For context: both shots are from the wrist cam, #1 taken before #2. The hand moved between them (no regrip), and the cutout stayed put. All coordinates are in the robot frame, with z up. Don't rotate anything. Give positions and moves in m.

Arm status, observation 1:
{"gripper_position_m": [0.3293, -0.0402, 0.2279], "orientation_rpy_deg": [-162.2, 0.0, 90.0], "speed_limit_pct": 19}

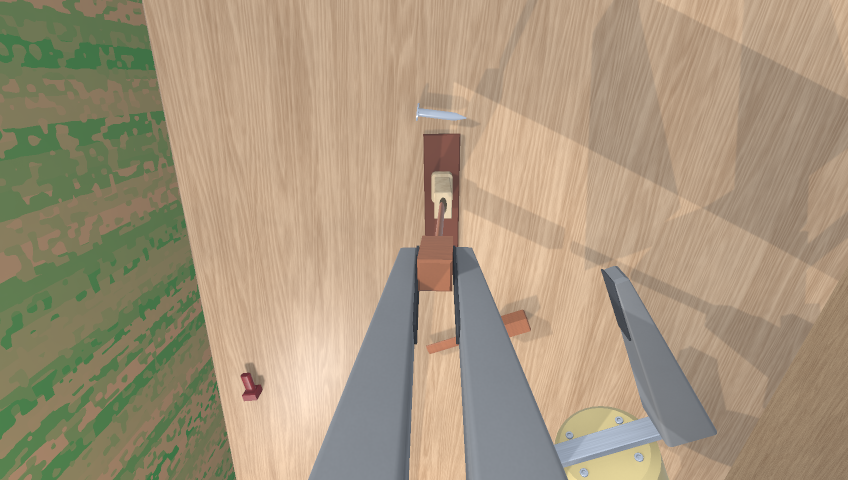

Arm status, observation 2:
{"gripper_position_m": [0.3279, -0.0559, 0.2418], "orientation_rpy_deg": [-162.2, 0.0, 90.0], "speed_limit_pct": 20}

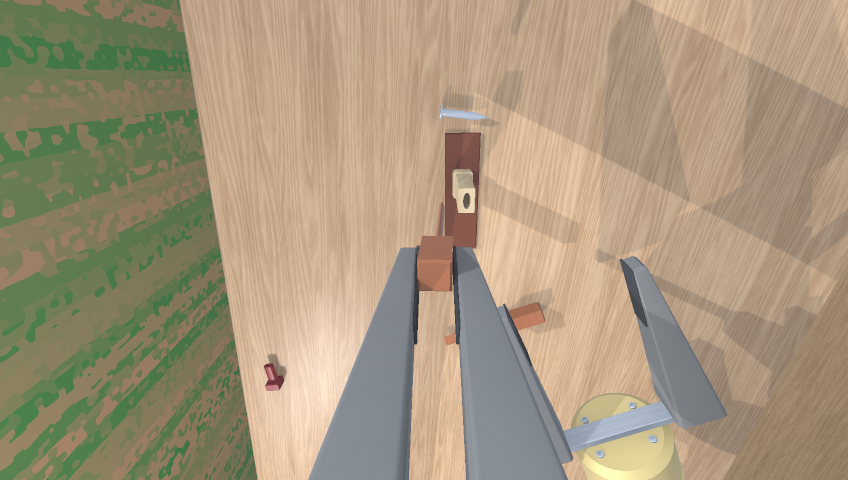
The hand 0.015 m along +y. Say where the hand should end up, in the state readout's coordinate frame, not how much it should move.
[0.3279, -0.0409, 0.2418]
